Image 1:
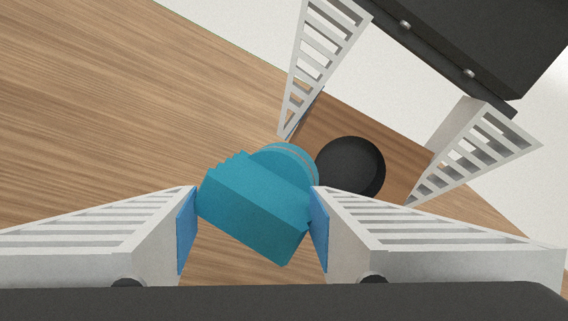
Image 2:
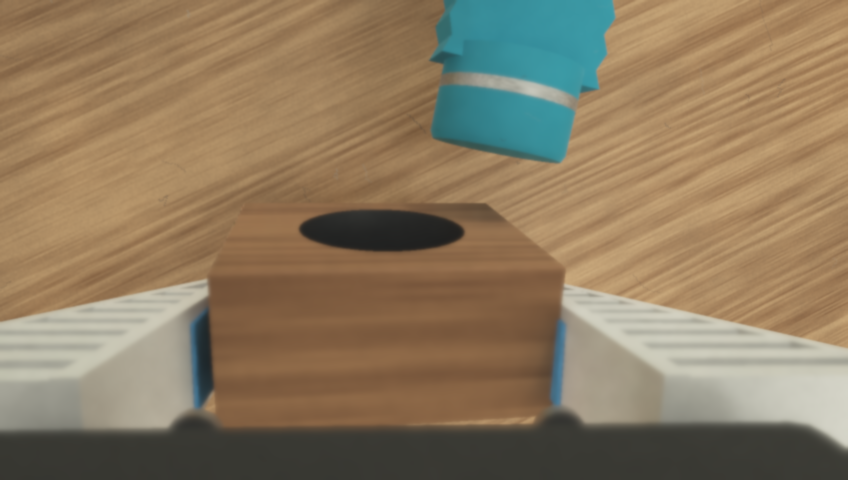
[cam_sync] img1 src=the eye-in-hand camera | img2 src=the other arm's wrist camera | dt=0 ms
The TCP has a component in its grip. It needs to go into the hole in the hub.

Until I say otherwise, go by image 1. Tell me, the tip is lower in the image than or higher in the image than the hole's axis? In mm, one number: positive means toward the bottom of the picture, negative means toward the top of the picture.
-0.8
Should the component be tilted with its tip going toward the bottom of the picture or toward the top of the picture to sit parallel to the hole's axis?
Down
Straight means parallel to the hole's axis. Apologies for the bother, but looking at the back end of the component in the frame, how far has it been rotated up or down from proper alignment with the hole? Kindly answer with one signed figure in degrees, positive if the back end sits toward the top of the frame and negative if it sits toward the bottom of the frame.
-1.6°
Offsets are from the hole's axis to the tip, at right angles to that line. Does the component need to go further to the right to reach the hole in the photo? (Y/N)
Y
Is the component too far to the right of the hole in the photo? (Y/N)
N
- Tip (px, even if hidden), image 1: (283, 177)
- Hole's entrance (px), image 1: (349, 172)
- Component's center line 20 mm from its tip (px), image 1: (270, 192)
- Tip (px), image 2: (495, 150)
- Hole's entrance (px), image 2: (382, 227)
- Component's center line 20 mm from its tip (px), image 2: (515, 55)
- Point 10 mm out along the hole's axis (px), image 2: (383, 176)
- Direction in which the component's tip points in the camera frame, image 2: [-0.20, 0.97, 0.11]
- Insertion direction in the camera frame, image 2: [-0.04, 0.96, 0.27]
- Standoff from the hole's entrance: 13.5 mm
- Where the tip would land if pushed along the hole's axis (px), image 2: (491, 212)
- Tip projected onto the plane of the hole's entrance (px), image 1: (283, 170)
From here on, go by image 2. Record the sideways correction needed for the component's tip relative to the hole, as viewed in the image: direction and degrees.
Right, 8.7°
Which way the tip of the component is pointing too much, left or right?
It points too much to the left.
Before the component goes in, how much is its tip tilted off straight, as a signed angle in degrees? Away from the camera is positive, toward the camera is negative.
-9.6°
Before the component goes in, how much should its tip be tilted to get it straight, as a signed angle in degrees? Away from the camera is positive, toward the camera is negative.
+9.6°
